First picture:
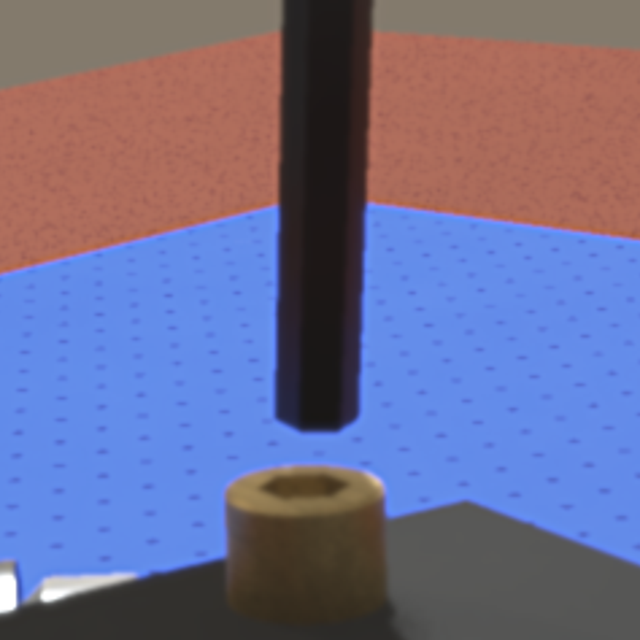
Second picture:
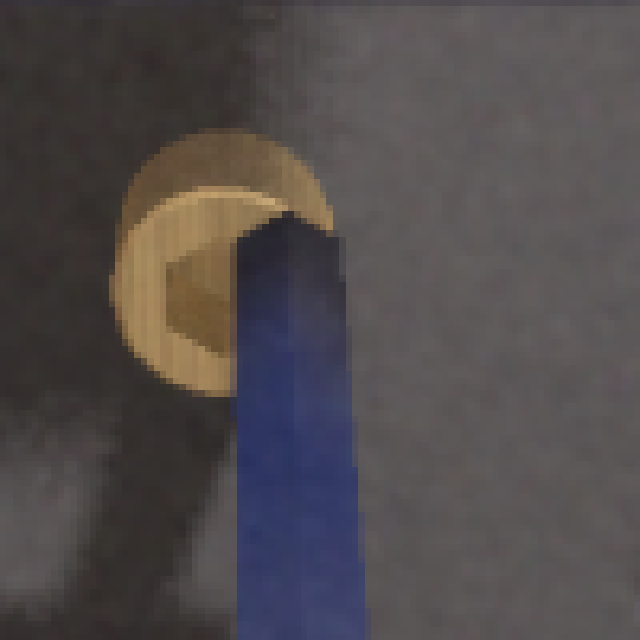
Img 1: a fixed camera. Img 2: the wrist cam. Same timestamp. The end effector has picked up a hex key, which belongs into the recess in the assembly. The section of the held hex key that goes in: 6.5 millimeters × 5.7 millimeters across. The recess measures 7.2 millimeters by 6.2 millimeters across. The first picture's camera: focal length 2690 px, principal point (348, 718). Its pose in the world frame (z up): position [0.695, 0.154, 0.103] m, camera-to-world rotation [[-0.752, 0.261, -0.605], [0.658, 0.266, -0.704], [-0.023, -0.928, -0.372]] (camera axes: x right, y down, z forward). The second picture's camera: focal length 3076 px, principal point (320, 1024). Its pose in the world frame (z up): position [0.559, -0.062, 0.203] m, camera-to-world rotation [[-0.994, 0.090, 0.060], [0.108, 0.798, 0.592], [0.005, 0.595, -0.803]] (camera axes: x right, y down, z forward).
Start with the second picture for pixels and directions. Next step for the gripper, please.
Tilt the hex key's tail end 3.6° closer to the camera, pivoting on its tip. Shift the hex key 3 mm left and 4 mm farther from the camera. Then guide it straight in.
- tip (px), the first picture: (316, 423)
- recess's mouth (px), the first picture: (304, 485)
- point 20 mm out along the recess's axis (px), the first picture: (296, 219)
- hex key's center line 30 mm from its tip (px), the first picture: (327, 21)
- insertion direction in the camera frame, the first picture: [0.02, 0.93, 0.37]
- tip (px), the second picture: (287, 264)
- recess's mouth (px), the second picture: (223, 297)
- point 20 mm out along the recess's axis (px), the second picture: (215, 461)
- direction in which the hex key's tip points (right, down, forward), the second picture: [-0.03, -0.65, 0.76]
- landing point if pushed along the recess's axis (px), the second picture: (287, 238)
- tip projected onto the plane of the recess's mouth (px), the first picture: (317, 467)
